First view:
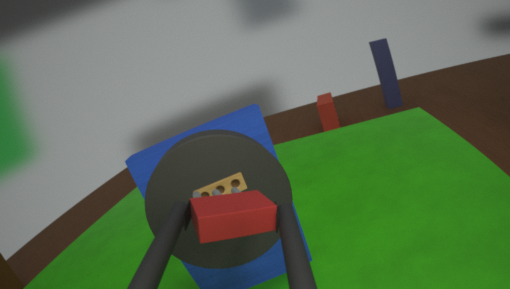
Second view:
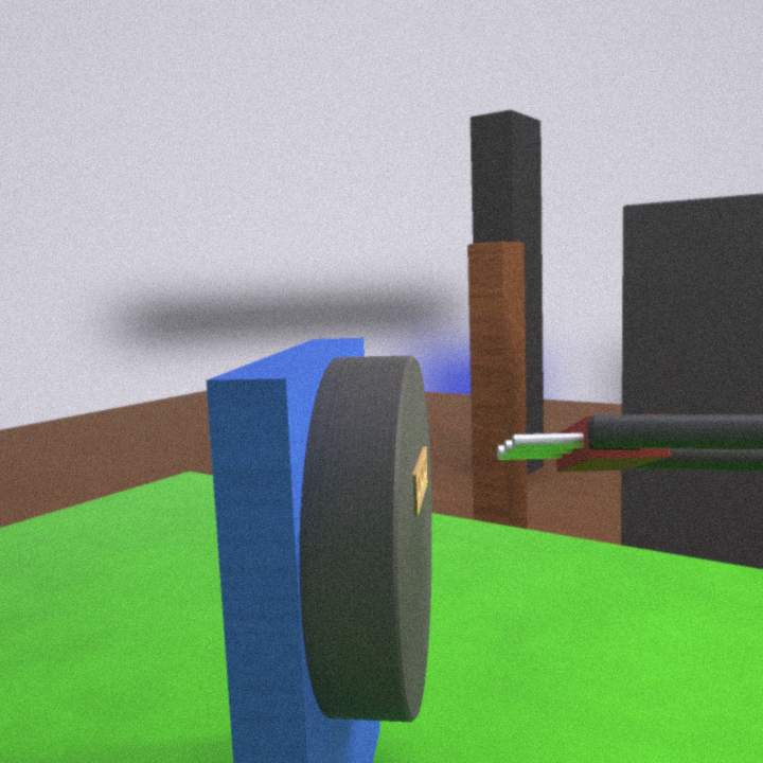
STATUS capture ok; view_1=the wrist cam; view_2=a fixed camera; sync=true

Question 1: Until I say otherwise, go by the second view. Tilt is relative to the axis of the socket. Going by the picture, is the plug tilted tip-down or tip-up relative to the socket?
tip-down
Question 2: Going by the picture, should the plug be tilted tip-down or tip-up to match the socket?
tip-up
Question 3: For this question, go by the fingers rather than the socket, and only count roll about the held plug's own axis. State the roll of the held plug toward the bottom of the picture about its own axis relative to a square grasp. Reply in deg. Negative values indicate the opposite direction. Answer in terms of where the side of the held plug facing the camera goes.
1.0
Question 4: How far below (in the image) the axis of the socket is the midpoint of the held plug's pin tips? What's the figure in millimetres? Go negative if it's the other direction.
-10.0
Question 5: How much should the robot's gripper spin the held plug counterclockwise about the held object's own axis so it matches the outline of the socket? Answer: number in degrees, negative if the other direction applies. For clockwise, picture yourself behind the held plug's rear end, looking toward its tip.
21.0
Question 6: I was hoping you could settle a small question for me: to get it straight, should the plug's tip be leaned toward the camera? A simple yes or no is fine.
No
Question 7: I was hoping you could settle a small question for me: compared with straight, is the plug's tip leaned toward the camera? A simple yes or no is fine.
Yes
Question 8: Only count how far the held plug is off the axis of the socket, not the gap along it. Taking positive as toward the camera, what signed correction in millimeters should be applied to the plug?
-3.2 mm
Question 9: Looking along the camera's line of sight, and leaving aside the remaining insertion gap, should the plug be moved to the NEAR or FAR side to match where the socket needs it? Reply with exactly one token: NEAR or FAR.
FAR
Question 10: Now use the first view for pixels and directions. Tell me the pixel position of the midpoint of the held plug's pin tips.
[215, 192]
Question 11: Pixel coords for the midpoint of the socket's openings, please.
[220, 190]
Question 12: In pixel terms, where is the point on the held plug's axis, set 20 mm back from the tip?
[224, 204]
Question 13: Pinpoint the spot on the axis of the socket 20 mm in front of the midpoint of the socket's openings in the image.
[222, 201]
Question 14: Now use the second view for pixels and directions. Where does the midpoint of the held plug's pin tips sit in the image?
[505, 447]
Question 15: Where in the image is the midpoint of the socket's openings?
[422, 479]
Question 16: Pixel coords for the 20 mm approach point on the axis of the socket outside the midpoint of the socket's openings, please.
[483, 479]
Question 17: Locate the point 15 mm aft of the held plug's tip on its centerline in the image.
[551, 446]
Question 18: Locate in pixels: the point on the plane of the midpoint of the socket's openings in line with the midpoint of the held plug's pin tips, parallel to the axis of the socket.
[421, 448]
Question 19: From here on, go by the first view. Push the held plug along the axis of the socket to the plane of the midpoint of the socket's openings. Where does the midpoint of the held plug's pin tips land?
[213, 178]
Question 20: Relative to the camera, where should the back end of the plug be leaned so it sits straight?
Away from the camera
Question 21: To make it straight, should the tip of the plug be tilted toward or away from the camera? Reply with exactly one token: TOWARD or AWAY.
TOWARD
